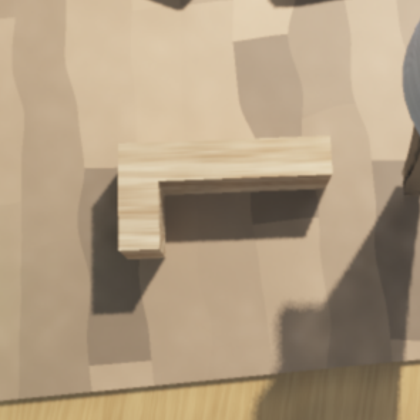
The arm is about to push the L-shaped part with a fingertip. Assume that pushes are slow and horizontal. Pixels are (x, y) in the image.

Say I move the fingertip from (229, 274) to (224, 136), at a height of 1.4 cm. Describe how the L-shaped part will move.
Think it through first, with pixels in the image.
In the image, it goes mostly up.
The center of mass is at (205, 179).
The push's line passes right of the center of mass.
Pushing up, right of the center of mass, turns it counterclockwise.
Answer: It slides, and turns counterclockwise by about 25° (seen from above).
